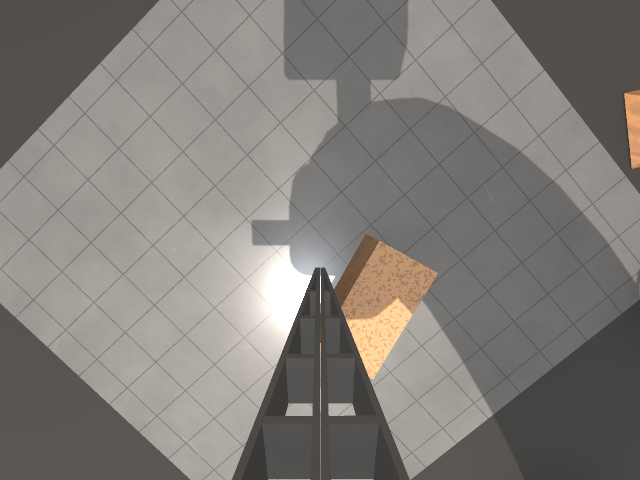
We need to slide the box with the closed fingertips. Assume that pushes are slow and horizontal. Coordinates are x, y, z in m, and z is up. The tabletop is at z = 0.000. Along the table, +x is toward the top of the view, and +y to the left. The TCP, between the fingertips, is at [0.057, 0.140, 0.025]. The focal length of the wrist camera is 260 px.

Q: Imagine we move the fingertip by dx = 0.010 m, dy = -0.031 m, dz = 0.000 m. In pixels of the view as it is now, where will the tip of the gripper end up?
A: [372, 262]

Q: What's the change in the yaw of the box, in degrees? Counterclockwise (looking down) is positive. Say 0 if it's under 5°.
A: -25

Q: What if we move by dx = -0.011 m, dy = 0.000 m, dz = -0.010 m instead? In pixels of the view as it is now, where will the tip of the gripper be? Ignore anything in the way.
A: [320, 293]

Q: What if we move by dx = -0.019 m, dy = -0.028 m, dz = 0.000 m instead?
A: [367, 309]

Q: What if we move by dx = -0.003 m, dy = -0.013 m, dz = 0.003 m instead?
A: [341, 285]
